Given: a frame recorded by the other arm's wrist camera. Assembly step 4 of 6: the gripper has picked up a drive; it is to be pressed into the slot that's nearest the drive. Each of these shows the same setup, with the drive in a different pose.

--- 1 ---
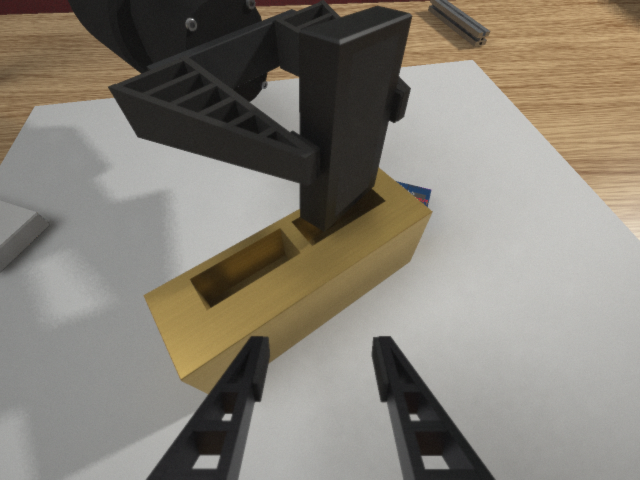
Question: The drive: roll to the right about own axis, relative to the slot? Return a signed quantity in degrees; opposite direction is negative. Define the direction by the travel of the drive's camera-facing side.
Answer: 16

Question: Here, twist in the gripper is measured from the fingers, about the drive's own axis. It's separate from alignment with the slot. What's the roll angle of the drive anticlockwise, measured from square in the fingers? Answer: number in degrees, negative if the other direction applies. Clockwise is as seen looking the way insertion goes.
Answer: 7

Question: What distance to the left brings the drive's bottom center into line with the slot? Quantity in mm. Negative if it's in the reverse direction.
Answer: -0.6

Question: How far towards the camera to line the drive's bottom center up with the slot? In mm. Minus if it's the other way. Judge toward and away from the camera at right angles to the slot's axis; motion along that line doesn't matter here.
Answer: 3.5

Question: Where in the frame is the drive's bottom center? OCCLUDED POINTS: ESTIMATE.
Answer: (339, 201)

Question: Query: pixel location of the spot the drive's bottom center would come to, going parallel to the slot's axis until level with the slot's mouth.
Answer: (338, 206)

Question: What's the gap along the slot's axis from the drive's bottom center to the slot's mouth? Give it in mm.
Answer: 3.3 mm

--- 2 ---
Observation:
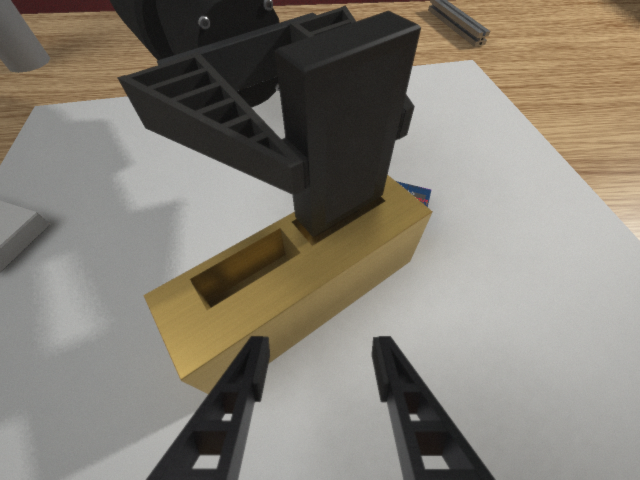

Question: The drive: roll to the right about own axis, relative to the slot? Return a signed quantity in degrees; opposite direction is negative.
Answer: 0

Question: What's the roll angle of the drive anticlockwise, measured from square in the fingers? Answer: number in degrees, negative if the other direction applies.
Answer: 0

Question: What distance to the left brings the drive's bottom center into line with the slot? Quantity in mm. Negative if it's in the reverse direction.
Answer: 0.0

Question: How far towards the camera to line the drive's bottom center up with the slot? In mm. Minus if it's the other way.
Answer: 0.0

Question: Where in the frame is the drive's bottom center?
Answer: (340, 206)

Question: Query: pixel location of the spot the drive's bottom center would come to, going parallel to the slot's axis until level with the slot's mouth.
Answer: (339, 211)

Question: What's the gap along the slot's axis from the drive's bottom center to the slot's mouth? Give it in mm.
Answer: 3.5 mm

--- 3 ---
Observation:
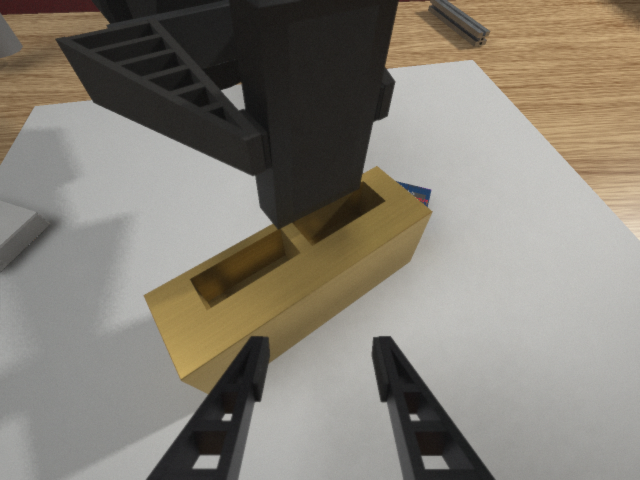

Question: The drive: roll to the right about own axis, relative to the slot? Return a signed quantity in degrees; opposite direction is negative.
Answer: 0

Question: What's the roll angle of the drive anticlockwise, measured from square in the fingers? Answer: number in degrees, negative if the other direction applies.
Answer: 0

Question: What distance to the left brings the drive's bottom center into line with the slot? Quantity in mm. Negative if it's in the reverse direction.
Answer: -14.1

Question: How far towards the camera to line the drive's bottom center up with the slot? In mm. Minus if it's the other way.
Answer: -8.0

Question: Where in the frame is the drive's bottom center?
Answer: (311, 199)

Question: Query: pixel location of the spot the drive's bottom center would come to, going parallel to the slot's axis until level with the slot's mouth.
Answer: (312, 222)

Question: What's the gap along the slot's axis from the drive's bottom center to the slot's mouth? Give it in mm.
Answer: 18.3 mm

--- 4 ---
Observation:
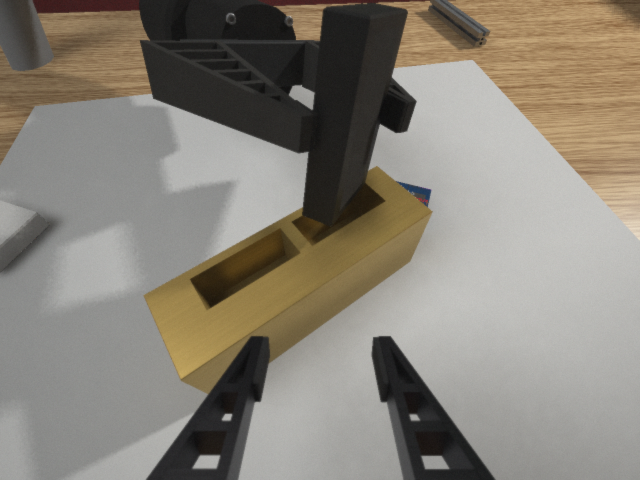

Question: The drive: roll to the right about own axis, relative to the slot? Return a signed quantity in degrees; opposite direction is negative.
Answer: 27

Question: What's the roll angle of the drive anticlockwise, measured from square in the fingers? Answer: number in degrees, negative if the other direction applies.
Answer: 29

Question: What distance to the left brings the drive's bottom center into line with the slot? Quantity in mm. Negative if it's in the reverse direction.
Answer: -2.3

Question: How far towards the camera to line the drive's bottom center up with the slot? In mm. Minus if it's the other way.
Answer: 2.8

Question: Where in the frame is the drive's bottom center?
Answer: (335, 199)

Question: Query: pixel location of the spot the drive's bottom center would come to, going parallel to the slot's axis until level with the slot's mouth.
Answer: (335, 206)

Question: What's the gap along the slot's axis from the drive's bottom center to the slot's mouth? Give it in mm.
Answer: 6.1 mm

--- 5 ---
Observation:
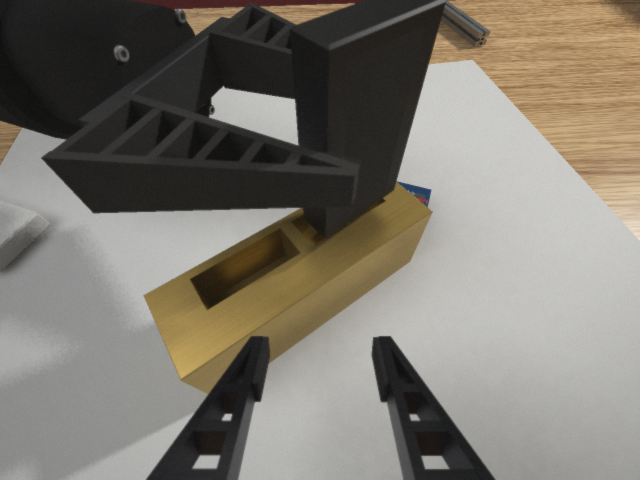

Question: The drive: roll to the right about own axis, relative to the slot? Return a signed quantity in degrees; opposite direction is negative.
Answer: 5

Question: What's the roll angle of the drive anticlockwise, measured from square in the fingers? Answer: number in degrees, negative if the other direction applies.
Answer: -28

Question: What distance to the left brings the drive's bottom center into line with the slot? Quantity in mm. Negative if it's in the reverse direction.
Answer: 5.1

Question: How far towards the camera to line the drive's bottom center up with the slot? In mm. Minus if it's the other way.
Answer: -5.5

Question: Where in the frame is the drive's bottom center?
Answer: (350, 205)

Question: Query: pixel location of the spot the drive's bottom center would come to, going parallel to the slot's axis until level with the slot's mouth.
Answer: (348, 220)

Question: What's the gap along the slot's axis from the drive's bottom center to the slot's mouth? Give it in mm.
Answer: 11.8 mm

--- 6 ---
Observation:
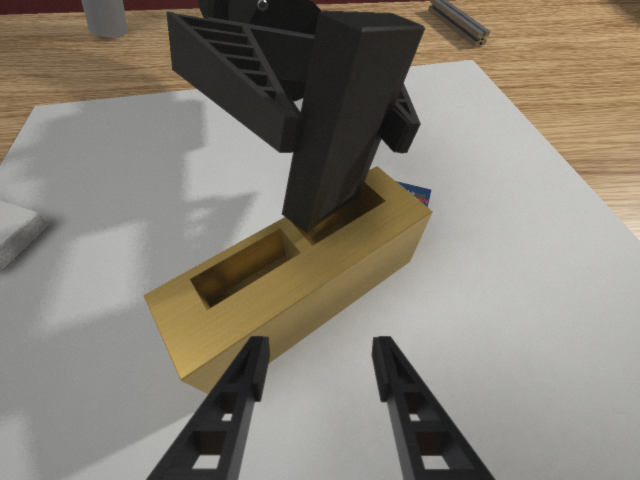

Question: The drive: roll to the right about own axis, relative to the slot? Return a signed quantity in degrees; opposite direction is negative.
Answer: 15

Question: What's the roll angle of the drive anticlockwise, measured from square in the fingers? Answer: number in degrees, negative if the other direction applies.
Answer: 31

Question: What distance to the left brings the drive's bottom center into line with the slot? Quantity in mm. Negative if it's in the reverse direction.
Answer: -8.7

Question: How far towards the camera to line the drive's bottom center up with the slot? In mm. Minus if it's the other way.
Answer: -2.3

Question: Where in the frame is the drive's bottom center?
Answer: (323, 205)

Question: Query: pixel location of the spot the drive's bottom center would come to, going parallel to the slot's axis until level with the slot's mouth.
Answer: (323, 213)

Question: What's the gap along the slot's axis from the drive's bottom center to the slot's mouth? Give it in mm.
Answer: 6.9 mm
